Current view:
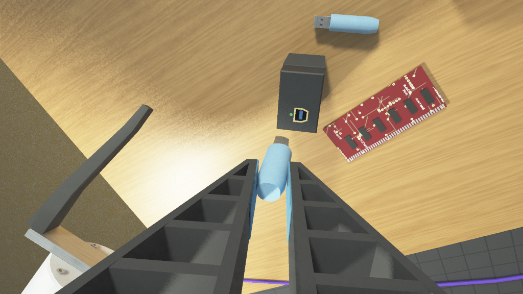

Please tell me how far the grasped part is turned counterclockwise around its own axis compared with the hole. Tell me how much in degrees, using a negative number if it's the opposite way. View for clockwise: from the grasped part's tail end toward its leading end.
1

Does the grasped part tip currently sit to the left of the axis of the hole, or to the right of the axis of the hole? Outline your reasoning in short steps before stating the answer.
Leading end at [282, 142], hole at [300, 115]
Gap along the axis ≈ 44.5 mm
Pushed straight in, it lands at [289, 114]
Its miss has a component of 11.0 px left
Scale that way ≈ 1.48 px/mm
Offset = 11.0 / 1.48 = 7.4 mm
Answer: Left
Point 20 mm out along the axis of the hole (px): [298, 126]
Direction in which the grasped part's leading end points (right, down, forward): [0.18, -0.46, 0.87]
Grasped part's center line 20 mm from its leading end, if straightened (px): [277, 160]
